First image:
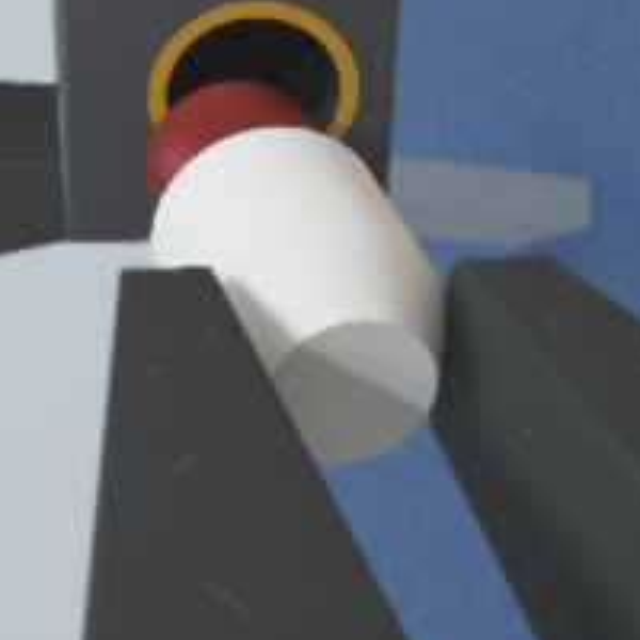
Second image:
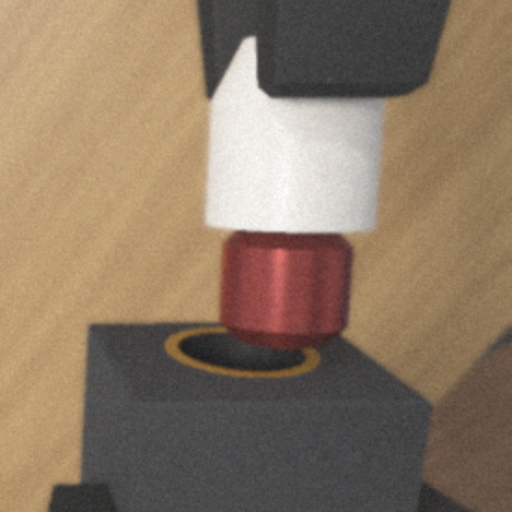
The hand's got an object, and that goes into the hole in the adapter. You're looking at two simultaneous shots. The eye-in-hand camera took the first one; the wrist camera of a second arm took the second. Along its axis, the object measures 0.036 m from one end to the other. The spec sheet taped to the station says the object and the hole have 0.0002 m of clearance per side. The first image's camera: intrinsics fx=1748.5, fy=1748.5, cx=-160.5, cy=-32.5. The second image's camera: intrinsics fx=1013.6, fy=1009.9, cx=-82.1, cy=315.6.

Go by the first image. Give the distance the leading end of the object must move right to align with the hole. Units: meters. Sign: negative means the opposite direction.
+0.0036
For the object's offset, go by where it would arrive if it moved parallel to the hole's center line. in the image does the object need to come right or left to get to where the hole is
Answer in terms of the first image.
right
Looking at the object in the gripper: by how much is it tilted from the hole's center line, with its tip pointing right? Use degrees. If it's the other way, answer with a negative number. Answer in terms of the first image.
-7.7
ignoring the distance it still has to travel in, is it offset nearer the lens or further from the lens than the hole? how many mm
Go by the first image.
further from the lens, 2.9 mm
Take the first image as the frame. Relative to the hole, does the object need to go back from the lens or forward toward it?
Forward toward the lens, 2.9 mm.
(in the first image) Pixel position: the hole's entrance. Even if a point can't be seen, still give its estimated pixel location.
(252, 94)
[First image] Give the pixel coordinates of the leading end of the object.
(222, 143)
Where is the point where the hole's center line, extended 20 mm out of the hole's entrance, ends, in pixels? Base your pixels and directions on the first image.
(286, 213)
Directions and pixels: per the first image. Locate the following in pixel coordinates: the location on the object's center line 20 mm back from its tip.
(287, 269)
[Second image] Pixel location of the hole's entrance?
(241, 350)
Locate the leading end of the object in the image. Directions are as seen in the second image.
(280, 340)
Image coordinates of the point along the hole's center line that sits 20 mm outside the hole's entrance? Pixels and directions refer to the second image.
(256, 192)
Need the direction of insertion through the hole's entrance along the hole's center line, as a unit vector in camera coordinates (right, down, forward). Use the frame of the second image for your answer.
[0.00, 0.95, 0.30]
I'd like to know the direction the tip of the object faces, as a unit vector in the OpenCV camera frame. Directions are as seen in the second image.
[0.00, 0.99, 0.17]
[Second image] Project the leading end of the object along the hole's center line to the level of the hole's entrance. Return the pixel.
(278, 358)
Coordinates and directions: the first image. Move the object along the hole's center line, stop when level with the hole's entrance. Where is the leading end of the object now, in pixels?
(219, 131)
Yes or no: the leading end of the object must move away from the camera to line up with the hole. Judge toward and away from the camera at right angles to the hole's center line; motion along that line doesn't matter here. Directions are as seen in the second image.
Yes
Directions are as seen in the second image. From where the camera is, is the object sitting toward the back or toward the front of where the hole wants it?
front
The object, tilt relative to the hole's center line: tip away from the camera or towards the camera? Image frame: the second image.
Towards
